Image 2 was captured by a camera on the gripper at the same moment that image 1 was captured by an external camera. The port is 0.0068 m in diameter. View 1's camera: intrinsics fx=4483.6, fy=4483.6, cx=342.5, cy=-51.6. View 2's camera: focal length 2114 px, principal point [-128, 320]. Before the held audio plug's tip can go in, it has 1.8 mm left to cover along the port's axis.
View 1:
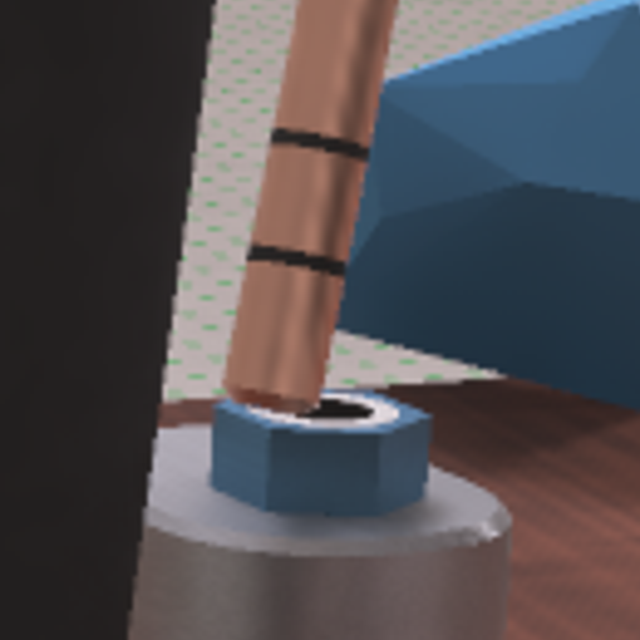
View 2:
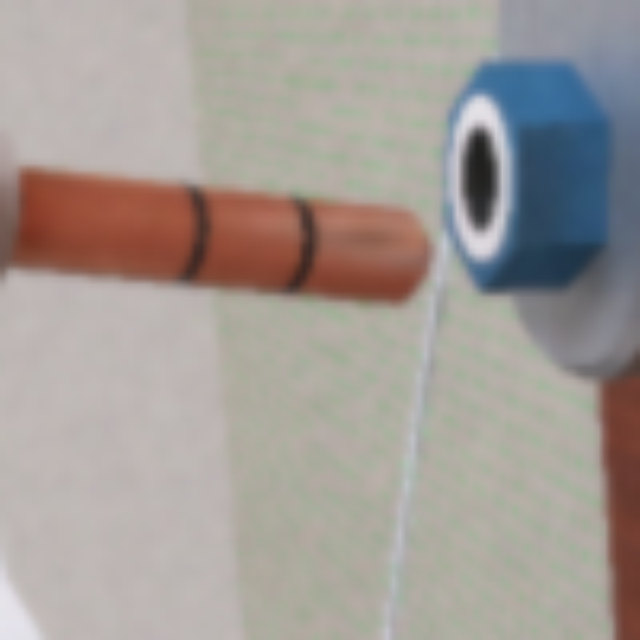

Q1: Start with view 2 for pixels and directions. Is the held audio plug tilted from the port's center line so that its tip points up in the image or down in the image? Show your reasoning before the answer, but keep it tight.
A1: Tip at [411, 258]
20 mm back along its center line: [134, 229]
If it were straight, that would be at [106, 269]
The difference has a component of 39.3 px up in the image
At about 15.83 px/mm, that's 39.3 / 15.83 = 2.5 mm
Its tail end leans asin(2.5 / 20) = 7° that way, so its tip points down in the image
So: down

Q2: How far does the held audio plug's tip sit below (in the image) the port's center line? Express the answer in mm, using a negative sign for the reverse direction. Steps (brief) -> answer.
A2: Tip at [411, 258], port at [480, 178]
Gap along the axis ≈ 1.8 mm
Pushed straight in, it lands at [437, 257]
Its miss has a component of 77.6 px down in the image
Scale that way ≈ 15.85 px/mm
Offset = 77.6 / 15.85 = 4.9 mm
So: 4.9

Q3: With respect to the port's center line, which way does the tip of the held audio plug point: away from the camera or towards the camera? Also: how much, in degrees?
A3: 15° away

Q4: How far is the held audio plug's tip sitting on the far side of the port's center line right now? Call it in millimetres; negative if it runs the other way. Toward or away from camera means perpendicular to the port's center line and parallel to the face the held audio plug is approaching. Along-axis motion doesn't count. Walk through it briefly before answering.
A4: View 2: tip at [411, 258], port at [480, 178]
View 1: tip at [267, 410], port at [322, 409]
Let g be the gap along the axis, d the offset away from view 2's camera, and s the offset downward in view 2
s ≈ 4.9 mm
In view 2 it looks 4.4 mm out along the axis: 0.94 g + 0.34 d - 0.01 s = 4.4
In view 1 it looks -3.5 mm across the axis (right is positive): -0.79 d + 0.61 s = -3.5
Solving: g = 1.8 mm, d = 8.2 mm
So: 8.2
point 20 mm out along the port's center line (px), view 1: [340, 107]
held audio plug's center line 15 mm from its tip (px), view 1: [313, 177]
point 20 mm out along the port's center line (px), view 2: [156, 189]
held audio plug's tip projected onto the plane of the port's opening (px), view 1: [266, 437]
